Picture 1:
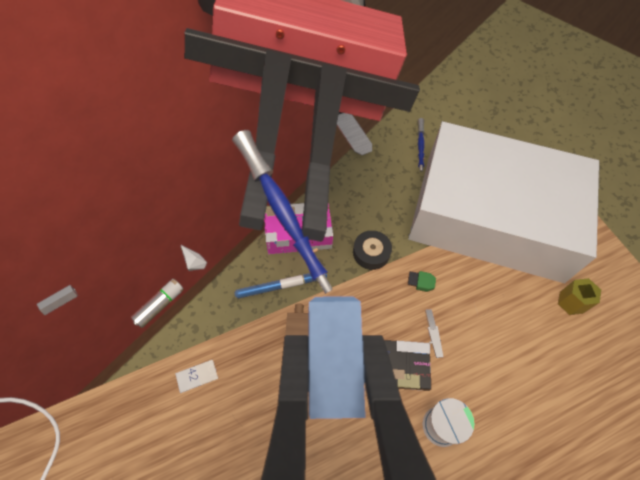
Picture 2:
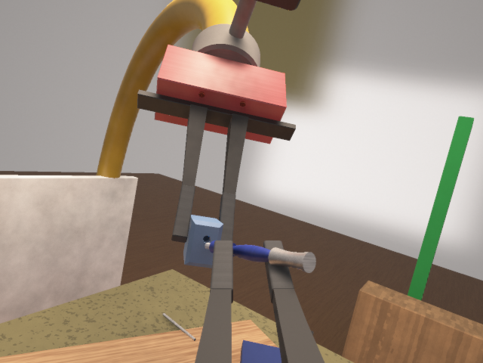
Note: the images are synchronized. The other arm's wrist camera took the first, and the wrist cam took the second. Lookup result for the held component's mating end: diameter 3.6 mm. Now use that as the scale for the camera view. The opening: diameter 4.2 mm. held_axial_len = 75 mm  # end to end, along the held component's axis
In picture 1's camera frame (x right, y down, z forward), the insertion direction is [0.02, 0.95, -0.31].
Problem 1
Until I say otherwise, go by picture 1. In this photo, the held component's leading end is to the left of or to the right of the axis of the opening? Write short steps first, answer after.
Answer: Tip at (329, 291), opening at (330, 300)
Gap along the axis ≈ 4.1 mm
Pushed straight in, it lands at (329, 301)
Its miss has a component of 1.8 px left
Scale that way ≈ 2.55 px/mm
Offset = 1.8 / 2.55 = 0.7 mm
Answer: Left

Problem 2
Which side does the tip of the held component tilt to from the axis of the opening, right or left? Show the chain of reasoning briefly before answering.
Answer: Tip at (329, 291)
50 mm back along its center line: (269, 185)
If it were straight, that would be at (326, 177)
The difference has a component of 56.2 px left
At about 2.37 px/mm, that's 56.2 / 2.37 = 23.7 mm
Its back end leans asin(23.7 / 50) = 28° that way, so its tip points right
Answer: Right

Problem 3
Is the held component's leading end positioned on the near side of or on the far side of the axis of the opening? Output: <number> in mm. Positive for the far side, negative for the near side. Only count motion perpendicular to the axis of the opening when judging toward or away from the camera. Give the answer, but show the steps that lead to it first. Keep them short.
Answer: Tip at (329, 291), opening at (330, 300)
Gap along the axis ≈ 4.1 mm
Pushed straight in, it lands at (329, 301)
Its miss has a component of 1.4 px to the far side
Scale that way ≈ 0.46 px/mm
Offset = 1.4 / 0.46 = 3.0 mm
Answer: 3.0

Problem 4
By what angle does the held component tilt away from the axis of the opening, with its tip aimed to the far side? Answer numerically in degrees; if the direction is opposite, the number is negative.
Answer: 9
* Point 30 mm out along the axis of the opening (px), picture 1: (329, 227)
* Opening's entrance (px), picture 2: (206, 239)
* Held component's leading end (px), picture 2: (207, 245)
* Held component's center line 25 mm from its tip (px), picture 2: (234, 250)
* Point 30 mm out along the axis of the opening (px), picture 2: (211, 247)
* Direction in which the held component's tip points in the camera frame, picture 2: [-0.64, 0.05, 0.76]
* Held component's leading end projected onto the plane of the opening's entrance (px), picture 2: (206, 244)
